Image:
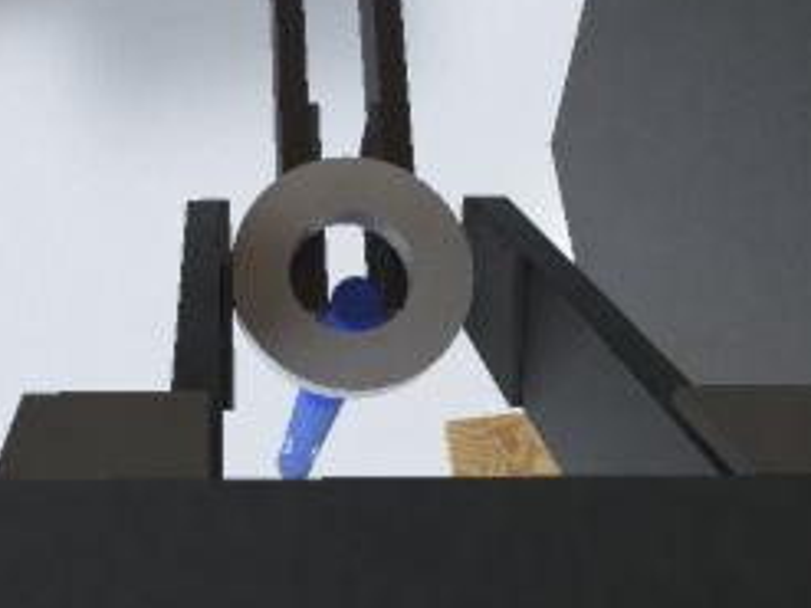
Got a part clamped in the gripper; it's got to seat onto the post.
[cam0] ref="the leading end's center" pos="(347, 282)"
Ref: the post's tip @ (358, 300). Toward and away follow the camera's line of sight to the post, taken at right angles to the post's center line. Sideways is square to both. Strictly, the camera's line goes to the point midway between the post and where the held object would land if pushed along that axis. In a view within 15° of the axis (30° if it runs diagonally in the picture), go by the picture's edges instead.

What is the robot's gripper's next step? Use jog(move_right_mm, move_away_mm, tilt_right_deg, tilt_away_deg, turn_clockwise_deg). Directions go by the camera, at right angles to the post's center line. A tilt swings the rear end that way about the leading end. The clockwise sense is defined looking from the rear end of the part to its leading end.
jog(2.1, -1.5, 0, 0, 0)
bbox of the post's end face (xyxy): [337, 280, 379, 321]
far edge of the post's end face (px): (365, 281)
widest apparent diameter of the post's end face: 42 px
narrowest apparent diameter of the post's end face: 40 px
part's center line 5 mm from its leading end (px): (350, 272)
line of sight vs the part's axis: 16°
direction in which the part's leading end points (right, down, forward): [0.04, 0.31, 0.95]
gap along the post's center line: 0.8 mm
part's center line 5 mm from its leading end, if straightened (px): (350, 272)
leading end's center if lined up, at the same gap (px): (358, 299)
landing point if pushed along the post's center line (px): (346, 284)
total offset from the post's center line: 2.6 mm
